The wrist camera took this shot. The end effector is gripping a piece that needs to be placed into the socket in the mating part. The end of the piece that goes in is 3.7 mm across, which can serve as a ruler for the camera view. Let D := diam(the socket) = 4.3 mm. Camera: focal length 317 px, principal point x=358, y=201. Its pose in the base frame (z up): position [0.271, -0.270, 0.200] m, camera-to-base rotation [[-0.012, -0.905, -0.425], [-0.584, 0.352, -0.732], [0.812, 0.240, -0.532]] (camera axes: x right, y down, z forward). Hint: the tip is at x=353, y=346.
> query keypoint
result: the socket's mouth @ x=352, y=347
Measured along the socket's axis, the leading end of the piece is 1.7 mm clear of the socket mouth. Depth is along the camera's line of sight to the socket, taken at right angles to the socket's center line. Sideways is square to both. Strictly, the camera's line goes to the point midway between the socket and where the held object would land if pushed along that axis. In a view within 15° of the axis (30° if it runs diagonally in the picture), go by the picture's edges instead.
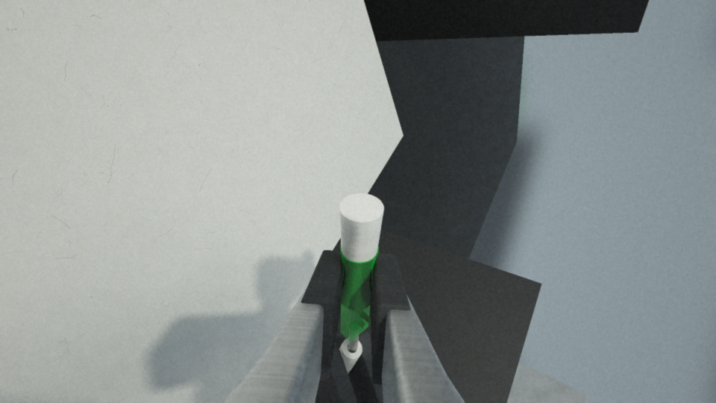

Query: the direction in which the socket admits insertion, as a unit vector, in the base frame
[-0.92, -0.04, -0.38]

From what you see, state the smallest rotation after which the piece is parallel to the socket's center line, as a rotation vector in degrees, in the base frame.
[3, -11, -7]

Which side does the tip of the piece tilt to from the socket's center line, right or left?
right

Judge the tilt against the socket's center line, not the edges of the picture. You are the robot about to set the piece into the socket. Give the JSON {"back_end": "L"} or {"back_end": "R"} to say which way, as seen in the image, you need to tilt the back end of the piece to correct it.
{"back_end": "R"}

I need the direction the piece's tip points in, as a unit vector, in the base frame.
[-0.97, -0.17, -0.19]
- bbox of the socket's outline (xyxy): [347, 342, 357, 353]
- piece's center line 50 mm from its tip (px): x=358, y=268
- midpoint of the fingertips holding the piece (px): x=357, y=279
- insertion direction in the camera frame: [-0.27, 0.73, 0.63]
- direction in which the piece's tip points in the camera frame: [-0.04, 0.77, 0.64]
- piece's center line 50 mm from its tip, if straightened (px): x=396, y=274
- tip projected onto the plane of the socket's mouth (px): x=352, y=347
